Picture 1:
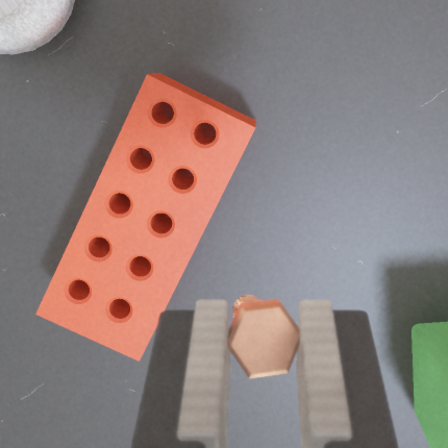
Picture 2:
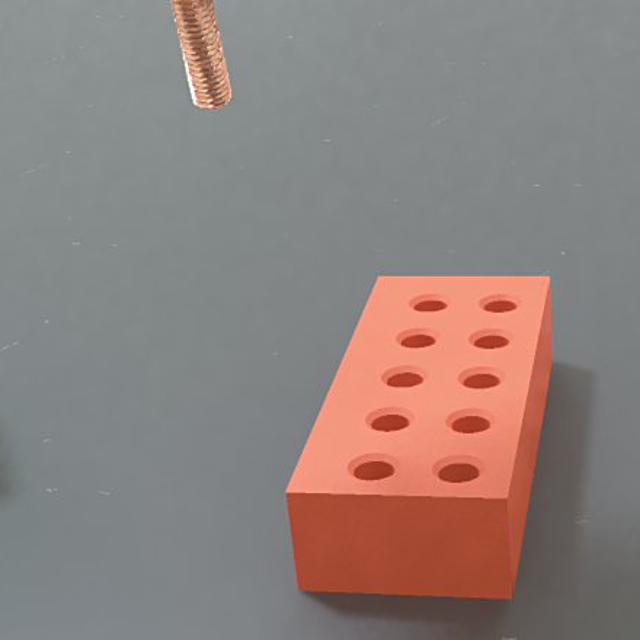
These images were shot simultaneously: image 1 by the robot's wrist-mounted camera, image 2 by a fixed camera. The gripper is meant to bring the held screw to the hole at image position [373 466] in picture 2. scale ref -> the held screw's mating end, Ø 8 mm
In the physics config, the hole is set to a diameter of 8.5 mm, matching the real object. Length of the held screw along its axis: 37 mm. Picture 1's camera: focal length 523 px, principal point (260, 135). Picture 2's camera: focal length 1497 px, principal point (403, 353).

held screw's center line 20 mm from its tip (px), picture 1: (255, 324)
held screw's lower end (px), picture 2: (212, 98)
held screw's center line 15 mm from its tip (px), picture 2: (199, 36)
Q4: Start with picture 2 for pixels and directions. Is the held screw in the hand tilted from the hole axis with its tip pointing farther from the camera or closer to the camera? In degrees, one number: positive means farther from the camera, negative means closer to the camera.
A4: +19
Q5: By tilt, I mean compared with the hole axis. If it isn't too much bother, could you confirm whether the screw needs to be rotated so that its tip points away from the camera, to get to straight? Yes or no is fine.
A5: No
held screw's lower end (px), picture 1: (247, 310)
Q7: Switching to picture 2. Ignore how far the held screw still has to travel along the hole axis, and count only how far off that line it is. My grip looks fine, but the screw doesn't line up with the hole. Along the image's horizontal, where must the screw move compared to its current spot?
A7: To the right of it.
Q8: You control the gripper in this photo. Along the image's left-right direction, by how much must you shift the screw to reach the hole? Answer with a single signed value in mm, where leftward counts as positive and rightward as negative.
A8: -23.9 mm
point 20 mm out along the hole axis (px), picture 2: (365, 381)
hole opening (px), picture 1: (204, 134)
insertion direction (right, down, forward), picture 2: [0.07, 0.89, 0.45]
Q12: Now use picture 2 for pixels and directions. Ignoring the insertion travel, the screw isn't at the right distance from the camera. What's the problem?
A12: It's too far from the camera.
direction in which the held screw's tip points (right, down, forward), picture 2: [0.08, 0.68, 0.72]
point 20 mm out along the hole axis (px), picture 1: (198, 142)
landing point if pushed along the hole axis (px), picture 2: (254, 409)
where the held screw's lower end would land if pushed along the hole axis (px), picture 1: (252, 222)
